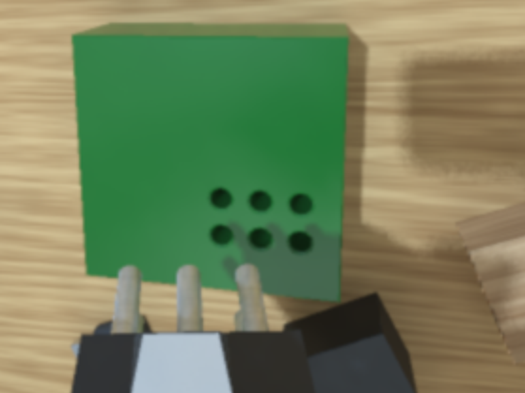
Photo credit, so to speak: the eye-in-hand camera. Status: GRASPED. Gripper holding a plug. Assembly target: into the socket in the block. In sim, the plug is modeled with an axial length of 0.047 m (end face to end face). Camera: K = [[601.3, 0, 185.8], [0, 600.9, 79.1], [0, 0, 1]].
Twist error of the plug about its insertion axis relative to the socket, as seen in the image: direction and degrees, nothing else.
clockwise 2°
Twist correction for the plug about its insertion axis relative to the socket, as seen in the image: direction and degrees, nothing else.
counterclockwise 2°
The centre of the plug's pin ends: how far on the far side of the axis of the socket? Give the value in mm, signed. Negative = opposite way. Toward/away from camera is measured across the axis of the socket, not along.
-6.0
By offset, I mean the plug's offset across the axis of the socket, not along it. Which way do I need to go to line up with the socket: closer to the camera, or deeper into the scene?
Deeper into the scene.
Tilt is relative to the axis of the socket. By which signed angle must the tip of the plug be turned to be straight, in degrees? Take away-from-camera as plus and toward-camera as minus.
+8°
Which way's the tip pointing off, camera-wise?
Toward the camera.
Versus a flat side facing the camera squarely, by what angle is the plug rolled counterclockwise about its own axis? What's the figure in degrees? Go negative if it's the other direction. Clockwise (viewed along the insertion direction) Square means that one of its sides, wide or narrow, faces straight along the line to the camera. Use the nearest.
-1
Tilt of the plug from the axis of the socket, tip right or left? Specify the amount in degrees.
left, 17°
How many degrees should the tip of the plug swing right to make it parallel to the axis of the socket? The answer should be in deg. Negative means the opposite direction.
+17
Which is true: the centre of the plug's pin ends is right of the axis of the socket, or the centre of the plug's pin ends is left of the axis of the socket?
left
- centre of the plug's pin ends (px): [188, 296]
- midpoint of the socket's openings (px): [260, 221]
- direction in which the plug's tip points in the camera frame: [-0.02, -0.41, 0.91]
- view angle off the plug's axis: 44°
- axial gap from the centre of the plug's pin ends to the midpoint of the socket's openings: 58.5 mm
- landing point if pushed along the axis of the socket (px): [232, 191]
